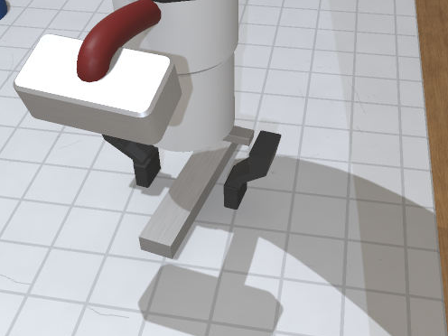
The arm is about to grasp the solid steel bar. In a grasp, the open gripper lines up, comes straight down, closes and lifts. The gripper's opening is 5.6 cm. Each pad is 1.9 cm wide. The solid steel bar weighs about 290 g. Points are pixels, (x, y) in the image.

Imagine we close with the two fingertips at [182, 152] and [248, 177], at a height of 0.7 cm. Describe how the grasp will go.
It's held firmly, and lifts cleanly.
